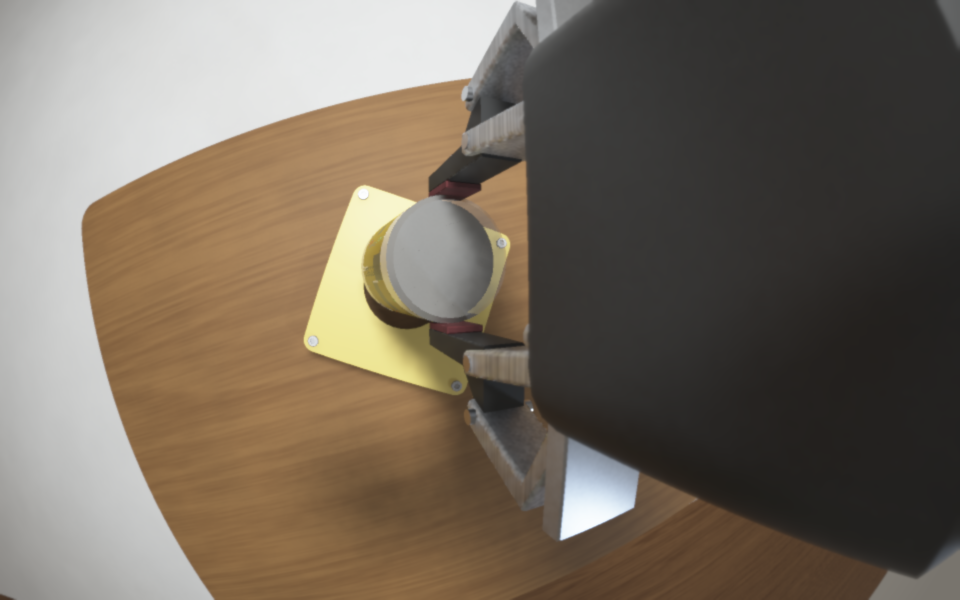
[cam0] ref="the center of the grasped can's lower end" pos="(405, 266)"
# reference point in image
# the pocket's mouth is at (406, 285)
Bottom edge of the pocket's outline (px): (406, 329)
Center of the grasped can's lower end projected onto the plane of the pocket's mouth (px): (404, 269)

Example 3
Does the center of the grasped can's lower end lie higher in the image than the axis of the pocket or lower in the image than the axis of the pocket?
Higher

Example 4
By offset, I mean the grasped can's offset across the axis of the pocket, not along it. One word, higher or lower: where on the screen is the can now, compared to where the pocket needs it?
higher

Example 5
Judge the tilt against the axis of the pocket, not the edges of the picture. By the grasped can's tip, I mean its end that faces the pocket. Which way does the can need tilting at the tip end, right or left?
Right

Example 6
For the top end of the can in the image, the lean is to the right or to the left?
right

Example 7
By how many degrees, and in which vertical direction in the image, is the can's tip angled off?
3° up

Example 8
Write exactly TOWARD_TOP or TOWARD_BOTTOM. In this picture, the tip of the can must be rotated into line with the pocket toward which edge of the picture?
TOWARD_BOTTOM

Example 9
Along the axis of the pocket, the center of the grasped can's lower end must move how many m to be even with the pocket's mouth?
Unclear when looking along the axis: roughly 0.0060 to 0.0280 m. A side view would help.
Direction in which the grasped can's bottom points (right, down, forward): [-0.43, -0.03, 0.90]
